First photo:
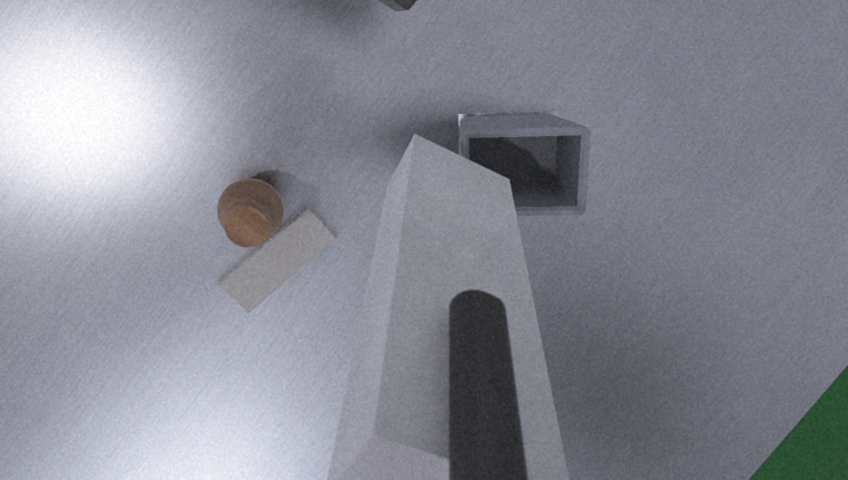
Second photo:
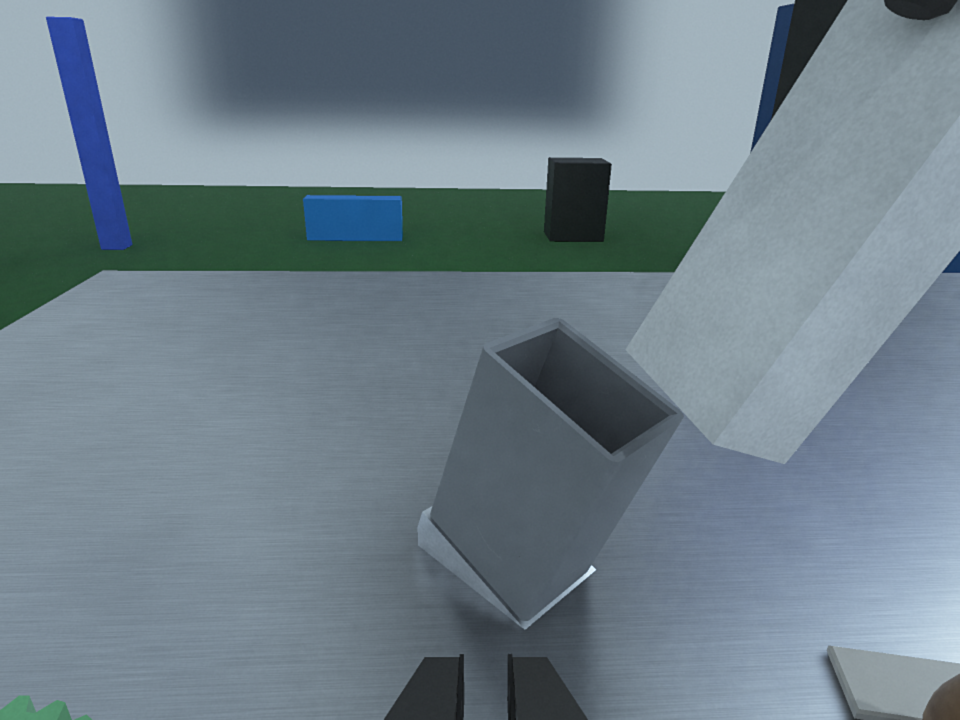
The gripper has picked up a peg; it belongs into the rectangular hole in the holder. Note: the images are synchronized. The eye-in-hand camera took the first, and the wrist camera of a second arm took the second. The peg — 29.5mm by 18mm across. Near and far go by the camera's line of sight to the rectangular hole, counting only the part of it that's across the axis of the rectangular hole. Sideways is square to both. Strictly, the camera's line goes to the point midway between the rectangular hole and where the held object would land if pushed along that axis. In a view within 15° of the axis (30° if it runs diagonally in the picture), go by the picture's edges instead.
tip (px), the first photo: x=447, y=182
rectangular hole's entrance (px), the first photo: x=524, y=173
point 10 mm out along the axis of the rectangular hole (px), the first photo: x=528, y=179
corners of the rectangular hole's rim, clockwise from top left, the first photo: x=469, y=138, x=581, y=135, x=577, y=207, x=469, y=208
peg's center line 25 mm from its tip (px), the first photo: x=447, y=232
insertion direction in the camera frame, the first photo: [0.07, -0.30, 0.95]
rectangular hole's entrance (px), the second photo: x=583, y=380
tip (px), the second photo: x=699, y=403
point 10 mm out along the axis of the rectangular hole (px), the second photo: x=599, y=344
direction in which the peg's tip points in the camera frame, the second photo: [-0.44, 0.82, 0.37]
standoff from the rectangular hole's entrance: 13 mm
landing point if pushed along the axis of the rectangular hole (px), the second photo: x=669, y=451
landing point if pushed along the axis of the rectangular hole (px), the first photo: x=448, y=174
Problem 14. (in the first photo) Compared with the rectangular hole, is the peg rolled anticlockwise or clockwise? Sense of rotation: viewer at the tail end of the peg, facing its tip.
clockwise
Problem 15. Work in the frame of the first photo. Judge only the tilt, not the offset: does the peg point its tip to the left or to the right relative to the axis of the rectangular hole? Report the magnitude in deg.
1° left
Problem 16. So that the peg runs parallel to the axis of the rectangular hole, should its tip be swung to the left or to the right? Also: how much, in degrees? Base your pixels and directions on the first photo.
1° right
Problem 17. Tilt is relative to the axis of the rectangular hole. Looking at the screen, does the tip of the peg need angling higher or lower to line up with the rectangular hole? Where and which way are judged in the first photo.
Lower
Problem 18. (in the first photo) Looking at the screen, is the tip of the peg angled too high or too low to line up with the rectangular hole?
Too high
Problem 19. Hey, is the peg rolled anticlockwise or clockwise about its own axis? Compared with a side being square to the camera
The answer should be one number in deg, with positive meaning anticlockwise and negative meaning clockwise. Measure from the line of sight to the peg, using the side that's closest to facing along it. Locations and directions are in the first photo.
-28
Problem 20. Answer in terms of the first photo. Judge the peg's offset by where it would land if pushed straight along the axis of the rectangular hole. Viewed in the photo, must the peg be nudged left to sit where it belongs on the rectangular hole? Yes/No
No
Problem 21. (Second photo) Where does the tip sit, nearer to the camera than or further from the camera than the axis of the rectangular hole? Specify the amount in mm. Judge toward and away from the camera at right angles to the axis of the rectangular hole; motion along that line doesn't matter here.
8 mm nearer
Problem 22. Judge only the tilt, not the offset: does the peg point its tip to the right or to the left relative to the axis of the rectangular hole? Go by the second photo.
left
